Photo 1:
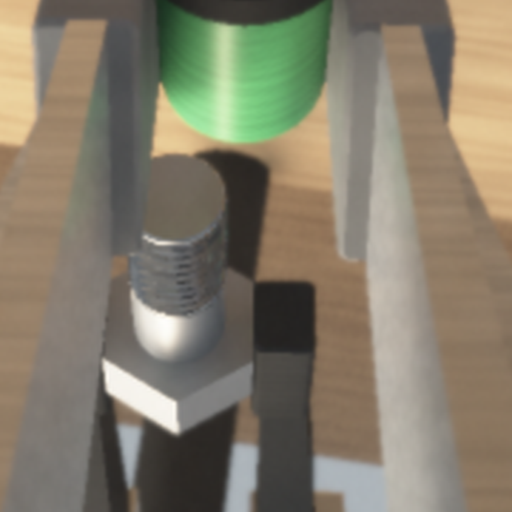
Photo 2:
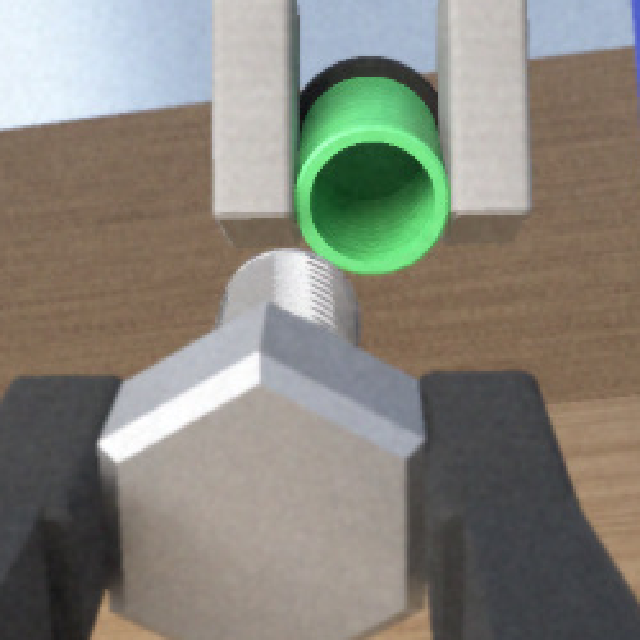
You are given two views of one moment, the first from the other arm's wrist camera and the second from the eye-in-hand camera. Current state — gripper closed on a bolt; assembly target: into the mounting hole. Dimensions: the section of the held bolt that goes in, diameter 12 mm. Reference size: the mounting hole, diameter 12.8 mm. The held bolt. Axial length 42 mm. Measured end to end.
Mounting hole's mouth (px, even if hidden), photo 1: [243, 70]
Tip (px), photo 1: [174, 195]
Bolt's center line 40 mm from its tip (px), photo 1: [181, 351]
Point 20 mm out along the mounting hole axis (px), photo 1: [241, 167]
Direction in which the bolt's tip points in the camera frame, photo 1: [0.01, -0.67, -0.75]
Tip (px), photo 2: [289, 313]
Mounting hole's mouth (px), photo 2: [372, 202]
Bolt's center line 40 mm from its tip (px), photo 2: [264, 522]
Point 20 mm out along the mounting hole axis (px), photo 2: [376, 270]
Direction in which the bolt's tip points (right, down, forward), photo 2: [0.02, -0.29, 0.96]
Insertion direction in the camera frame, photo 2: [0.02, -0.35, 0.94]
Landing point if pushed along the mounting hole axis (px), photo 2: [299, 210]
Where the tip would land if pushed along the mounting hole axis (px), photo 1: [166, 63]

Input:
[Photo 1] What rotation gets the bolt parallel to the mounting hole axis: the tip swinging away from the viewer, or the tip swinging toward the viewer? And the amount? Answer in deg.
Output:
Toward, 4 deg

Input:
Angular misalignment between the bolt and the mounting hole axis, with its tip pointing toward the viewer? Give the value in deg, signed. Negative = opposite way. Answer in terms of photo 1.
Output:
-4

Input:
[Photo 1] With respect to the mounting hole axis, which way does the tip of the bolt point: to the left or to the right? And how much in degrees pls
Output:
0 deg

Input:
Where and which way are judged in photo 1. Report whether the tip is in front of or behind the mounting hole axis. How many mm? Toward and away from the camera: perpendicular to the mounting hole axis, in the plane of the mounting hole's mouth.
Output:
Behind, 1 mm
